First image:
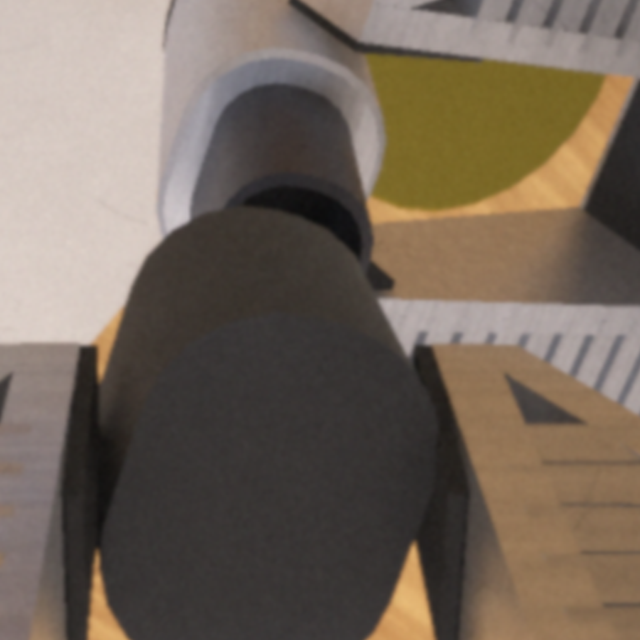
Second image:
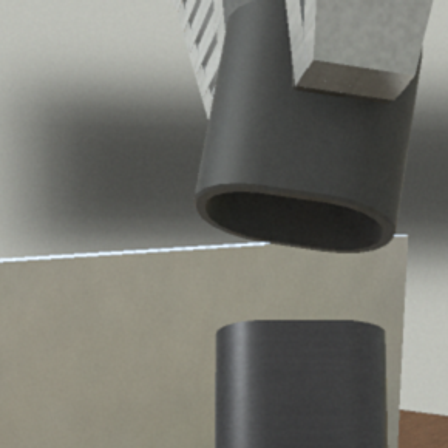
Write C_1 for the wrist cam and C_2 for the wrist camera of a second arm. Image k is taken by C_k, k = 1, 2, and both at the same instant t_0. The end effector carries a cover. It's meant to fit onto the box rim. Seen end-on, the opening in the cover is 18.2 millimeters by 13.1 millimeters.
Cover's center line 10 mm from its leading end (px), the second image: [308, 131]
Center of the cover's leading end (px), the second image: [293, 222]
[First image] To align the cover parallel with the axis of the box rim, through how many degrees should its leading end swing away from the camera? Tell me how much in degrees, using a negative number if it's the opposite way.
-8
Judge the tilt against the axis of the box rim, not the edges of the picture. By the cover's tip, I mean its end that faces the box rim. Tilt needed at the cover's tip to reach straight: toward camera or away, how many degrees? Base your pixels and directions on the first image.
Toward, 8°
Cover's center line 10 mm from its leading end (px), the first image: [250, 429]
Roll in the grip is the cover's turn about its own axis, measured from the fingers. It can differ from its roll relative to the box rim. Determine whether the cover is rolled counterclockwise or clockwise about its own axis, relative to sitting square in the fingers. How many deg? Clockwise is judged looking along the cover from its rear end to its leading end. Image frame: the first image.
17 deg clockwise
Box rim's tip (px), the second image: [300, 335]
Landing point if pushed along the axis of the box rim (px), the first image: [231, 272]
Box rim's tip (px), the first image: [280, 279]
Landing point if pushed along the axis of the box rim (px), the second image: [294, 345]
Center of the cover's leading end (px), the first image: [234, 365]
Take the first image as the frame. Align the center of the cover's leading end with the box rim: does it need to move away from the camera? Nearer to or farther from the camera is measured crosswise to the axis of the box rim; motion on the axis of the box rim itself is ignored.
Yes
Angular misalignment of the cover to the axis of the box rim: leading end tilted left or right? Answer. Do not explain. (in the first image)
Left
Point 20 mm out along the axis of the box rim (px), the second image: [298, 142]
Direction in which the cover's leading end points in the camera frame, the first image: [-0.07, -0.24, 0.97]
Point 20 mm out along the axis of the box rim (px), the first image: [296, 434]
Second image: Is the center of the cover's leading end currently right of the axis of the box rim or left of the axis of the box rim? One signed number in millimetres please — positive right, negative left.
-0.6
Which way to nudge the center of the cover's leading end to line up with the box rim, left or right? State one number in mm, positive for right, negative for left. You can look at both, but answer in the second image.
+0.6
